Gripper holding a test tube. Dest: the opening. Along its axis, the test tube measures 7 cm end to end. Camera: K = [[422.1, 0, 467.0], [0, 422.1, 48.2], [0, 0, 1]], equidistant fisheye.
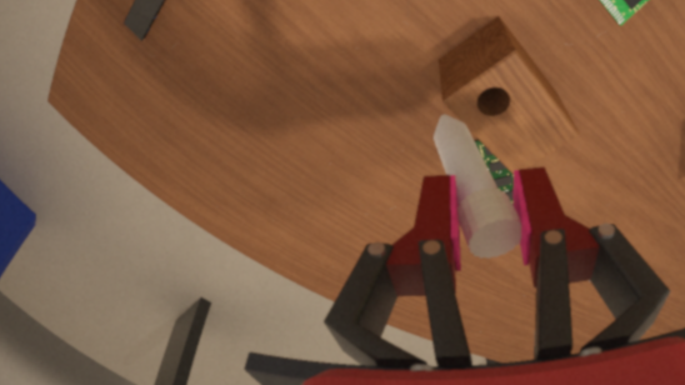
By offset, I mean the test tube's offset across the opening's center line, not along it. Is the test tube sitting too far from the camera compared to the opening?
Yes
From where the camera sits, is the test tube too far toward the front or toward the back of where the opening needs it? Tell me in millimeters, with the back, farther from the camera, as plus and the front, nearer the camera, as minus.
+1.3 mm
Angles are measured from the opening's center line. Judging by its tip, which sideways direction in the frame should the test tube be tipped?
Right
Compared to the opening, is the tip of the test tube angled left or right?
Left.
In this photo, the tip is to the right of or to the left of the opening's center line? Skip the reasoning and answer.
left
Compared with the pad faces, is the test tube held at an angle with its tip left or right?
left
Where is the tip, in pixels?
[444, 118]
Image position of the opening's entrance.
[493, 101]
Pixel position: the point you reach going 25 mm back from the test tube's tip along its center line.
[458, 152]
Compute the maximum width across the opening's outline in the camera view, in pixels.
34
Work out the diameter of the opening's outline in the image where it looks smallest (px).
28
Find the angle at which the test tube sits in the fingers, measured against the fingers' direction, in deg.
13
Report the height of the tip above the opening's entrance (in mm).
3.1
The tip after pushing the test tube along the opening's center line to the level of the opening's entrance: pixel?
[443, 114]
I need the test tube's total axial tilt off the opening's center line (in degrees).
10
